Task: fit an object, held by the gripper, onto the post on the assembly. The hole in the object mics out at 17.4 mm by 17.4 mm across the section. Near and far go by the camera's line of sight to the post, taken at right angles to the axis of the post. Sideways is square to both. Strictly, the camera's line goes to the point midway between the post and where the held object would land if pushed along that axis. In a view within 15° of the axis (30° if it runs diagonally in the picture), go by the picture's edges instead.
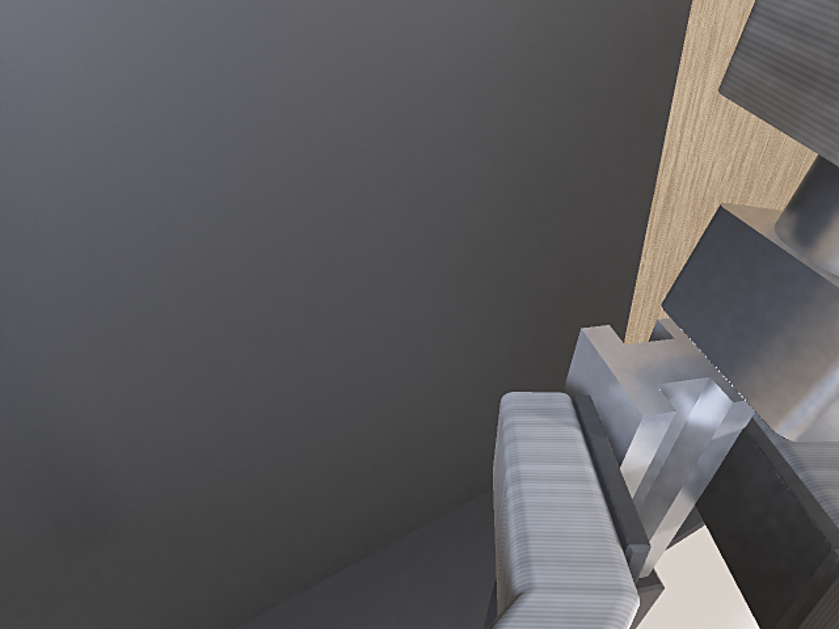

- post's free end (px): (665, 360)
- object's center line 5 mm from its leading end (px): (815, 332)
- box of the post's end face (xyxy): [586, 318, 754, 413]
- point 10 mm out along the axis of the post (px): (693, 298)
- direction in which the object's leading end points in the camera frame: [-0.20, 0.79, 0.58]
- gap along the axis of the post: 3.9 mm
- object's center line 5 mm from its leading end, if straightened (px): (808, 333)
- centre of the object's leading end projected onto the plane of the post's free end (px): (772, 388)
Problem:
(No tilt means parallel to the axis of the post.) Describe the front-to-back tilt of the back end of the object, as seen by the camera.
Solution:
Leaning away from the camera
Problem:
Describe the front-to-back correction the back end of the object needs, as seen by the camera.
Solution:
Leaning toward the camera
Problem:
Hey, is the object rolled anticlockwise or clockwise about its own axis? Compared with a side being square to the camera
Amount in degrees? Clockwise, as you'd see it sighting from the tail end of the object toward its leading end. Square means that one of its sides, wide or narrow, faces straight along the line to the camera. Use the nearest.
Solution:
clockwise, 31°
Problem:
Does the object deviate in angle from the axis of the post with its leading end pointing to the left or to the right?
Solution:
left
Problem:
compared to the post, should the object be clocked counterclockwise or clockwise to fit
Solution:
counterclockwise
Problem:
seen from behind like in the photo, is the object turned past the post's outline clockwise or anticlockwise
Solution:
clockwise
